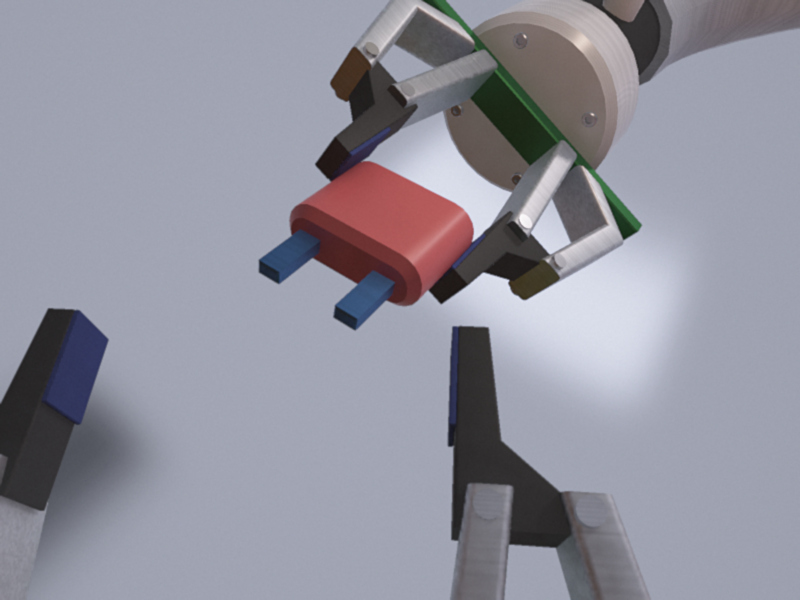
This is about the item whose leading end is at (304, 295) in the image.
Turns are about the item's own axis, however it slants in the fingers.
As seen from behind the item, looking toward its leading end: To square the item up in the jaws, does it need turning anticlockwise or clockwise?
anticlockwise
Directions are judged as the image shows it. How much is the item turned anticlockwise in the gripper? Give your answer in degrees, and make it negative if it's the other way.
26
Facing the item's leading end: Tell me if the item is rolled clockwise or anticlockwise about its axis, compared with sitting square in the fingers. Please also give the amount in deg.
anticlockwise, 26 degrees
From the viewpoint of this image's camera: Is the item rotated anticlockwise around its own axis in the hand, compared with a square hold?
yes
